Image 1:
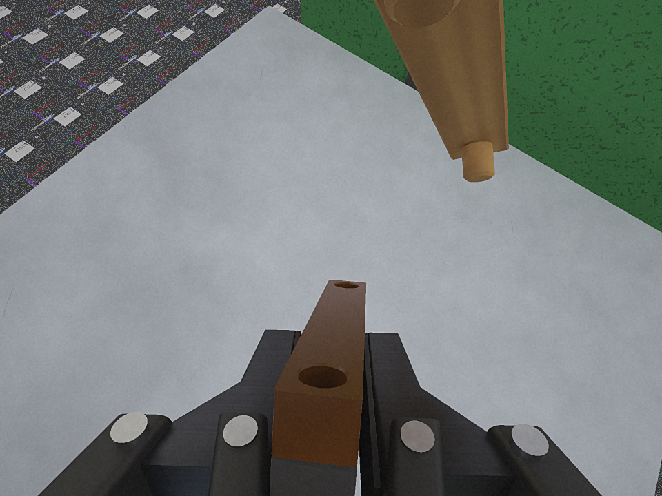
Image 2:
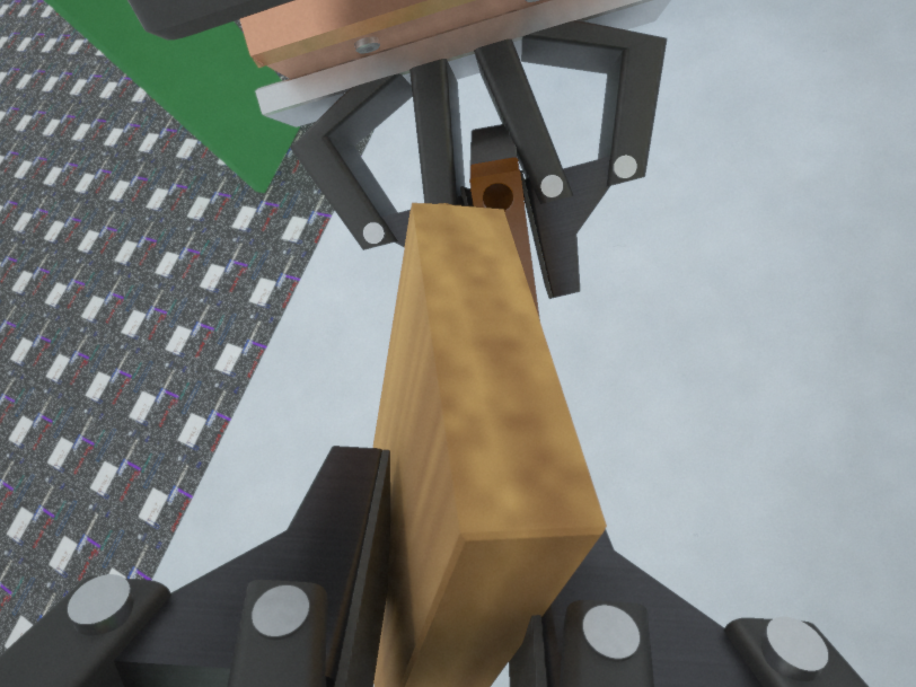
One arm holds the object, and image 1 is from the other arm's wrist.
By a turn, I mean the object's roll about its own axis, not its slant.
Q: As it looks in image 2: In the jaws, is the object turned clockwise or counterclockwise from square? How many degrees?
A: clockwise, 9°

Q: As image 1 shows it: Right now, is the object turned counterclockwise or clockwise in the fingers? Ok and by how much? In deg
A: counterclockwise, 9°

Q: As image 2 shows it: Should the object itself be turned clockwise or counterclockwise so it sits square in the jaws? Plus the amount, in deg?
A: counterclockwise, 9°

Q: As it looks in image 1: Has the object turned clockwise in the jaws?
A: no
